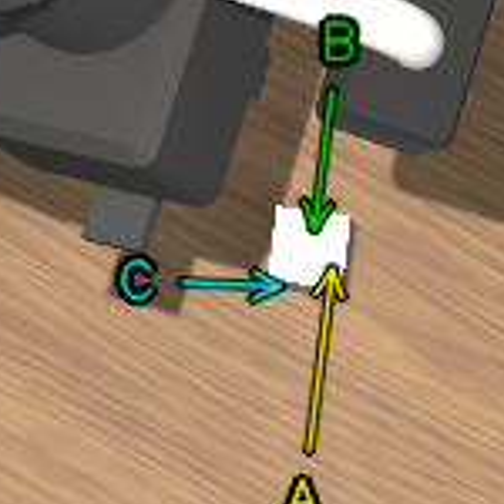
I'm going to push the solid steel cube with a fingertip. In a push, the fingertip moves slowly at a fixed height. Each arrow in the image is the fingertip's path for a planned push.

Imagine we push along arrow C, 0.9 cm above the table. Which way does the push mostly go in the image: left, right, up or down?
right

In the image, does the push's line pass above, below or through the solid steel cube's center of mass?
Below it

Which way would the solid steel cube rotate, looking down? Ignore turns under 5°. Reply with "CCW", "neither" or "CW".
CCW
